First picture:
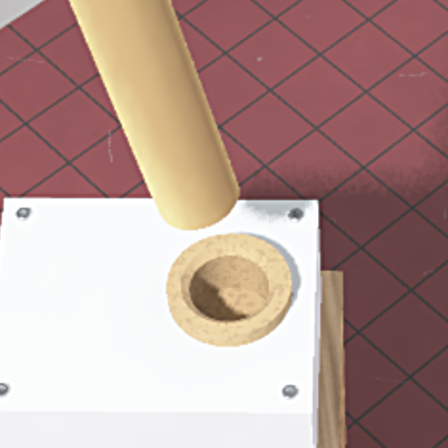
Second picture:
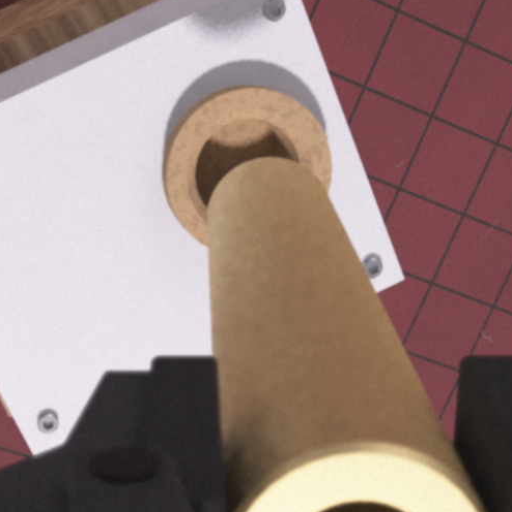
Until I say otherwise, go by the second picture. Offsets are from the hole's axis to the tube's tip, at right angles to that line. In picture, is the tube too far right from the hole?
No
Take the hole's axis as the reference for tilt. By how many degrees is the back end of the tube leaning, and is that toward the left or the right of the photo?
12°, toward the left.
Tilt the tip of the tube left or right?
Left
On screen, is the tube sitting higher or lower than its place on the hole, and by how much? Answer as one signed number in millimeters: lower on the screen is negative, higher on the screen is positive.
-1 mm
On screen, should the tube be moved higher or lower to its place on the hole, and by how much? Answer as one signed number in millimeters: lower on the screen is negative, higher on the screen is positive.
+1 mm
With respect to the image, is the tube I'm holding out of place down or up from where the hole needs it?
down
